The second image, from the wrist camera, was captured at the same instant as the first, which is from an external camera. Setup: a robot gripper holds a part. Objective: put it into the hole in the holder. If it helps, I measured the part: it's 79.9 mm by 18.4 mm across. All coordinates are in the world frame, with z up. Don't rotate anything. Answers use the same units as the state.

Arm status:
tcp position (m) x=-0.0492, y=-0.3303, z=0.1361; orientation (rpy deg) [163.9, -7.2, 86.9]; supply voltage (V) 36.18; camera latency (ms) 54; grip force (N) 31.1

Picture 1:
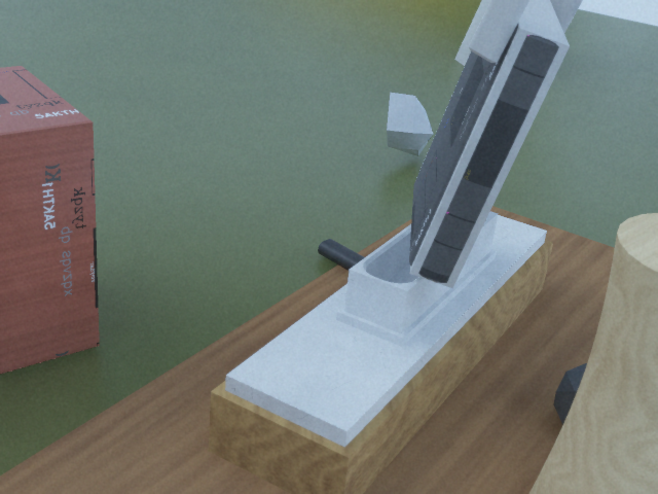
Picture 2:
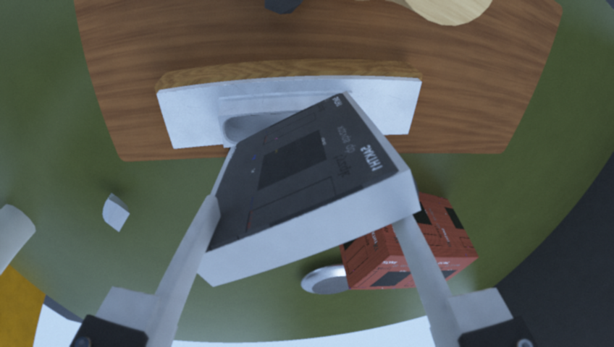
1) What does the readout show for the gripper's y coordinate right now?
-0.3303
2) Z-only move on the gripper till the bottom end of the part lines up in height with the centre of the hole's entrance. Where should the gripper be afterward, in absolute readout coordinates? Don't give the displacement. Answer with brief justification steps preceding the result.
Now at x=-0.0492, y=-0.3303, z=0.1361
Move by x=0.0000, y=0.0000, z=-0.0055
x: -0.0492 + 0.0000 = -0.0492
y: -0.3303 + 0.0000 = -0.3303
z: 0.1361 - 0.0055 = 0.1306
Answer: x=-0.0492, y=-0.3303, z=0.1306
